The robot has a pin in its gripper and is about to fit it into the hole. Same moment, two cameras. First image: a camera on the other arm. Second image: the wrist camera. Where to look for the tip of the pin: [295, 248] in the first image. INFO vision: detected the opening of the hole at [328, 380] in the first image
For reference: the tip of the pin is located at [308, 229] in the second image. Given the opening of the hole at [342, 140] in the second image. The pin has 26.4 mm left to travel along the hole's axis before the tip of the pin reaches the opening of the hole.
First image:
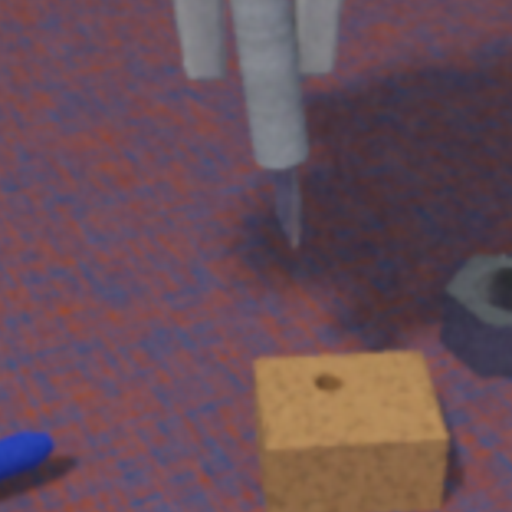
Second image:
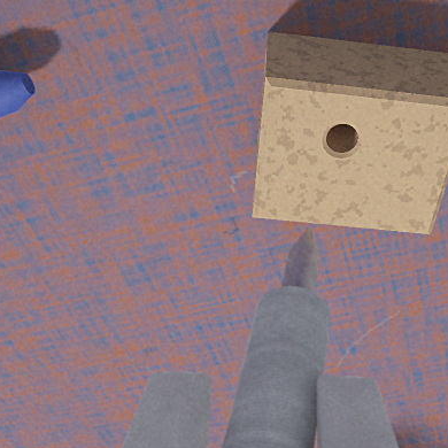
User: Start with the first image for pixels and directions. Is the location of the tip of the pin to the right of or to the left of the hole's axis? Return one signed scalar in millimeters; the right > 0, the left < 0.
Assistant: -6
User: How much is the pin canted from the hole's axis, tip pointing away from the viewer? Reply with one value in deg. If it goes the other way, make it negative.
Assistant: +1
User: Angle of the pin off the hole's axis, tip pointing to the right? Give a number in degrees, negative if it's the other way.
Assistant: +7
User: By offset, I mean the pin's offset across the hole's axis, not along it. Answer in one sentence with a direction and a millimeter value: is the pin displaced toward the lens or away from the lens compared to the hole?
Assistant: It is displaced 1 mm away from the lens.
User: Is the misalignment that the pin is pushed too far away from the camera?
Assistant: Yes
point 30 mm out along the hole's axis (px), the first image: [333, 232]
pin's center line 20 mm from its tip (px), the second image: [289, 335]
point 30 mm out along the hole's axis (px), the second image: [355, 259]
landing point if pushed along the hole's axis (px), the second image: [305, 127]
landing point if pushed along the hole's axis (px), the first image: [294, 377]
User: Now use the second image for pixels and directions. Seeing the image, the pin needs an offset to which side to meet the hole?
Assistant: The right
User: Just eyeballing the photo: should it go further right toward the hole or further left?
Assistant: It should go further right.
